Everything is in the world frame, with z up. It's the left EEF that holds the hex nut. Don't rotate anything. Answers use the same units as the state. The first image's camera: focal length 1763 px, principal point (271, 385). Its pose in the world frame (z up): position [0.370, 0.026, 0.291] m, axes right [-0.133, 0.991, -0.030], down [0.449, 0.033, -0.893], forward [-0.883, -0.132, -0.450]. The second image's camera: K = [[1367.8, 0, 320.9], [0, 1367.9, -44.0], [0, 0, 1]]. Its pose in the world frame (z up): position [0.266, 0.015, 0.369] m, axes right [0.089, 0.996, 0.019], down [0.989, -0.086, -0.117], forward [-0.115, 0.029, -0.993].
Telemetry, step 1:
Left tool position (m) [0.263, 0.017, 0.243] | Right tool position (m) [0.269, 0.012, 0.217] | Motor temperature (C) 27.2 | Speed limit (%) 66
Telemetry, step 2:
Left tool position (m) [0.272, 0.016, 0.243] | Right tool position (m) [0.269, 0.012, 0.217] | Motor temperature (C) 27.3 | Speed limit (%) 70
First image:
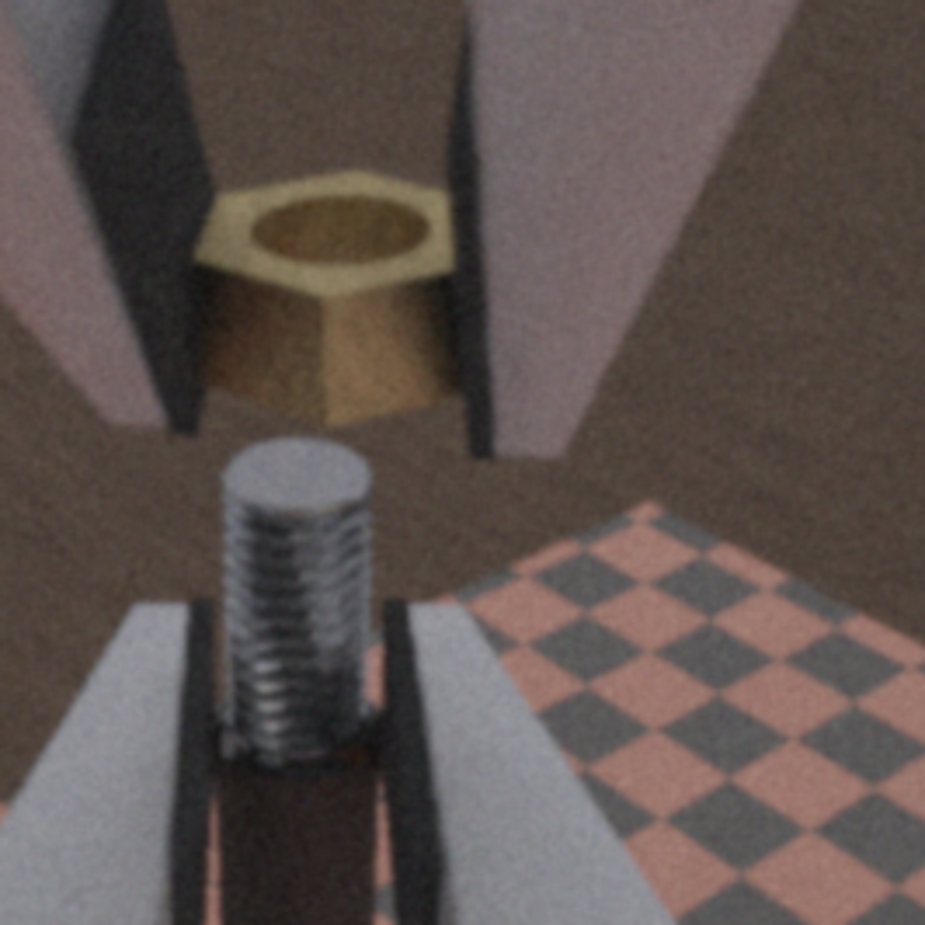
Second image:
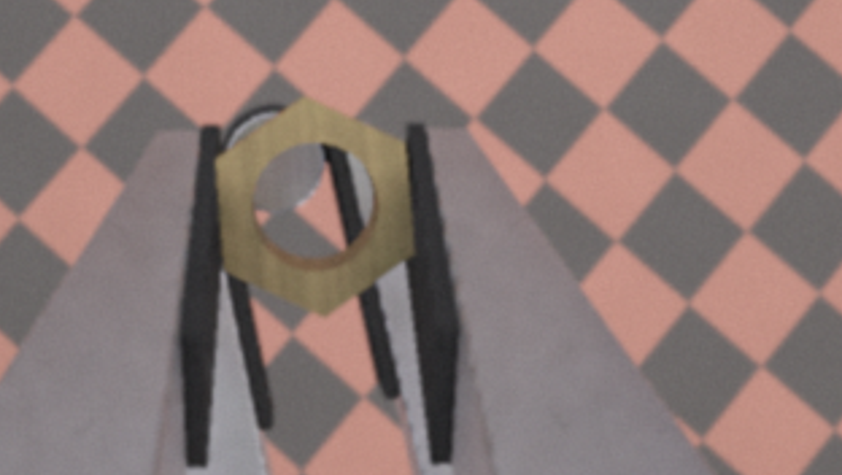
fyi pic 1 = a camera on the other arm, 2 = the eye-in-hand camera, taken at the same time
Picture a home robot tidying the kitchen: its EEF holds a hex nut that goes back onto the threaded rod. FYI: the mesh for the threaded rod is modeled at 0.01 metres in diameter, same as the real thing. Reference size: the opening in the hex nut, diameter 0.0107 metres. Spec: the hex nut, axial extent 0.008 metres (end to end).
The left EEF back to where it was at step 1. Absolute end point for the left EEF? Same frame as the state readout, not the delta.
[0.263, 0.017, 0.243]
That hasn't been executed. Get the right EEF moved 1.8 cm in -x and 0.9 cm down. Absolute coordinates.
[0.251, 0.012, 0.208]
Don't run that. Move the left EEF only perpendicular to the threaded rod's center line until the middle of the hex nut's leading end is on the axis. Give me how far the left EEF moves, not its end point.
[-0.003, -0.003, 0.000]
